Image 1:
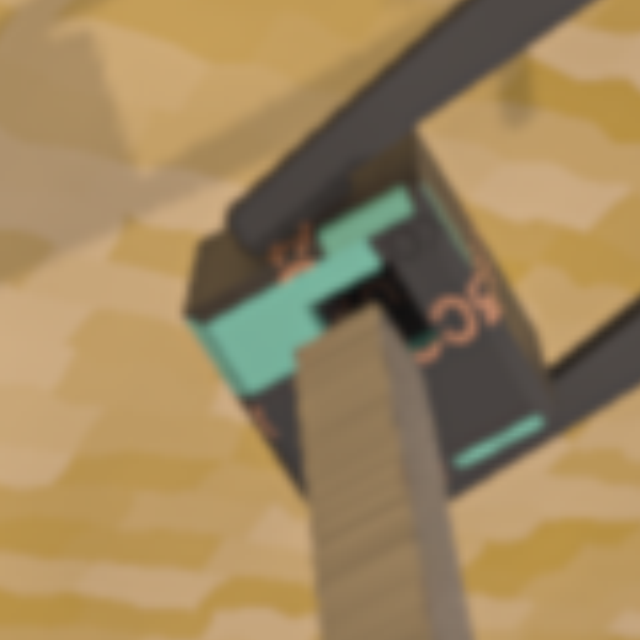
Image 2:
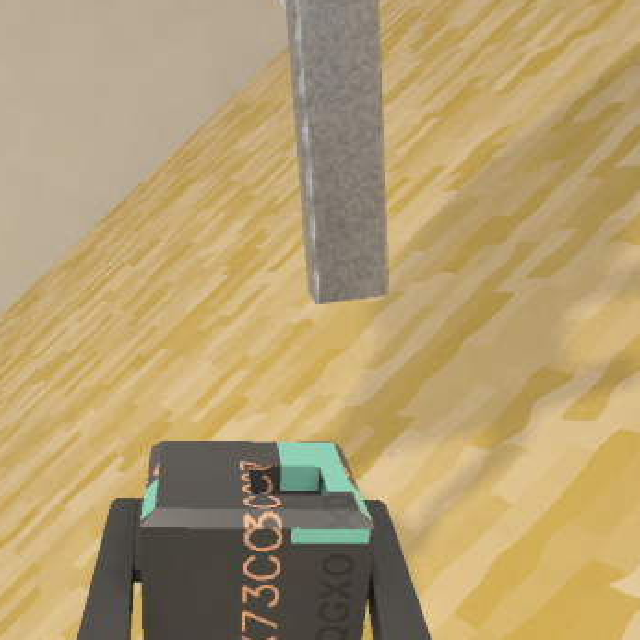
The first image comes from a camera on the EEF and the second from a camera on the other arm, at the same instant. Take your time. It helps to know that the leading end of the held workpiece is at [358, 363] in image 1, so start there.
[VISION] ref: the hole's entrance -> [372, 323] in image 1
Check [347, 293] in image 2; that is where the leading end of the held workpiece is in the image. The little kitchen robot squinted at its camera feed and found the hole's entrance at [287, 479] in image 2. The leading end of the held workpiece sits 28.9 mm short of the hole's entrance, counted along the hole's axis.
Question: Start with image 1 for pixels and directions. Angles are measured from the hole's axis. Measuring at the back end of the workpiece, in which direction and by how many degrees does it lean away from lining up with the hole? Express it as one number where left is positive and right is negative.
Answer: -3°
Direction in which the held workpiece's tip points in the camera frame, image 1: [-0.04, -0.45, 0.89]

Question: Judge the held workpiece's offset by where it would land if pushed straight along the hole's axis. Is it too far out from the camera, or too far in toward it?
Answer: Too far in toward the camera, 6.7 mm.

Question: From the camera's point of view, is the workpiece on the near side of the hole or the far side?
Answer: The near side.

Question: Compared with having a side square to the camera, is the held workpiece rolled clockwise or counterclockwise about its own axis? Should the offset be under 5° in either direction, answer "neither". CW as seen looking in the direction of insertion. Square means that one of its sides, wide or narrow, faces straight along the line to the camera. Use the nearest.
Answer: Counterclockwise
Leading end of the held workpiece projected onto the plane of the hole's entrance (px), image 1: [356, 270]

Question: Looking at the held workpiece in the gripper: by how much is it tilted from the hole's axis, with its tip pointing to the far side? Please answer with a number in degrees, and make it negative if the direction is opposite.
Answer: -8
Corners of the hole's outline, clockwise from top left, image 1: [304, 307], [391, 258], [441, 340], [354, 387]

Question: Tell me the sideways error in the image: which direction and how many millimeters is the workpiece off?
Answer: Left, 1.7 mm
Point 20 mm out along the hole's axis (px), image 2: [294, 353]
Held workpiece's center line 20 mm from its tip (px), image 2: [338, 134]

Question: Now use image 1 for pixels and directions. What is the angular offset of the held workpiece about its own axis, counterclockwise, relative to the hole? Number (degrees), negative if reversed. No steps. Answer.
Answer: 0
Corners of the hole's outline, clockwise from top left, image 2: [247, 465], [319, 466], [329, 495], [251, 494]
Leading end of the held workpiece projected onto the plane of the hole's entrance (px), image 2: [331, 484]
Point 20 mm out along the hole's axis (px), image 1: [375, 389]
